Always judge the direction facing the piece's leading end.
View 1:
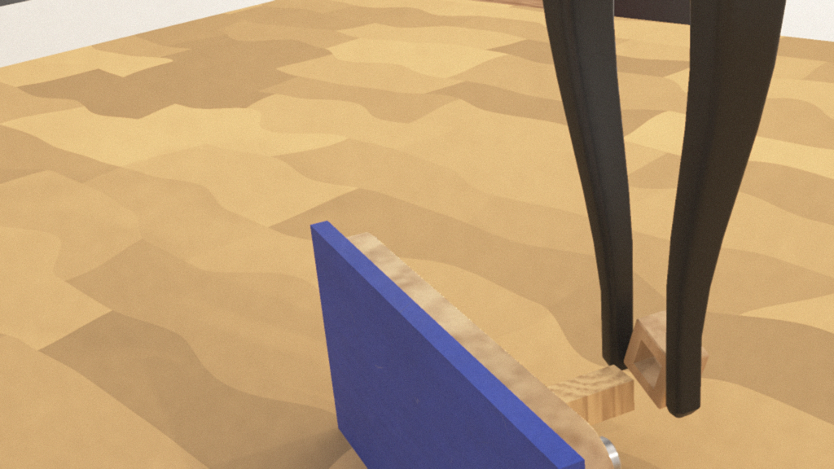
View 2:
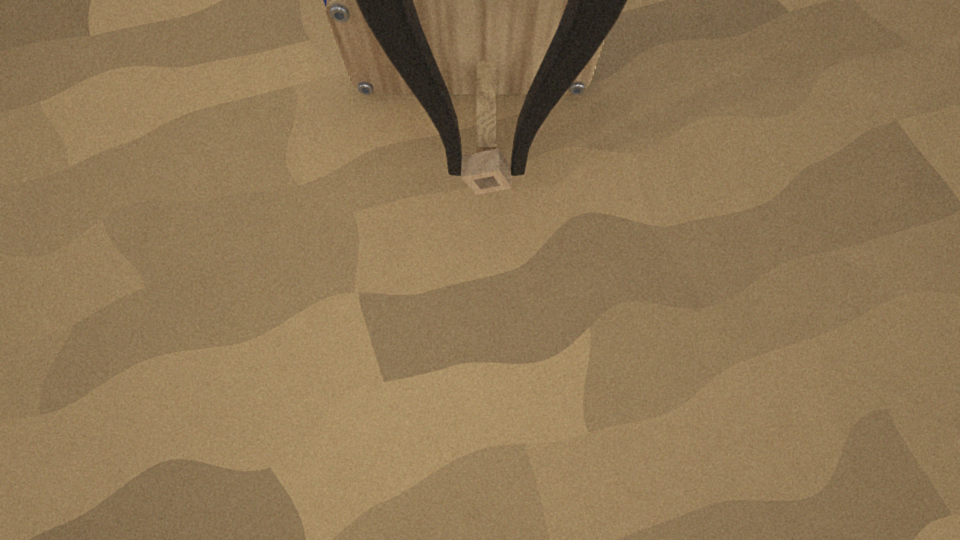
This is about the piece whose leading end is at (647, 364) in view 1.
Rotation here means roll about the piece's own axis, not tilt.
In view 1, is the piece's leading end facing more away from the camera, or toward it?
toward
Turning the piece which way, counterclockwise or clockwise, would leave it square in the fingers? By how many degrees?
counterclockwise, 22 degrees
